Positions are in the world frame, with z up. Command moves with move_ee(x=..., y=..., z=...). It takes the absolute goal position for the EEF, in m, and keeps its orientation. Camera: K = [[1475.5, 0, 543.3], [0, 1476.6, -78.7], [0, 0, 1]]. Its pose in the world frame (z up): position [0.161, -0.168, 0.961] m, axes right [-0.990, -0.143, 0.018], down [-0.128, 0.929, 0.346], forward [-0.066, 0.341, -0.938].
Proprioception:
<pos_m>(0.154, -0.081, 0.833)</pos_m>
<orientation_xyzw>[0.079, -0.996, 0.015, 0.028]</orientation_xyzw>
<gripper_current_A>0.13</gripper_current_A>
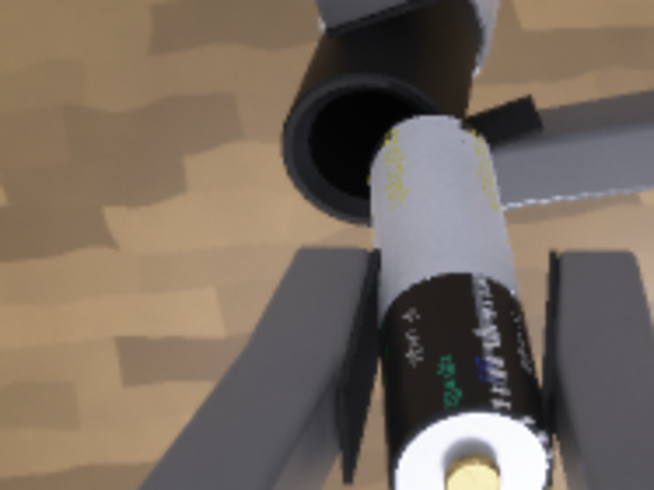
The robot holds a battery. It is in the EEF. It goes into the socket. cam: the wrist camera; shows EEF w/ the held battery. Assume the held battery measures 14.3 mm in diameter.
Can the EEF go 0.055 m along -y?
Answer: move_ee(x=0.154, y=-0.136, z=0.833)
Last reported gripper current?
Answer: 0.13 A
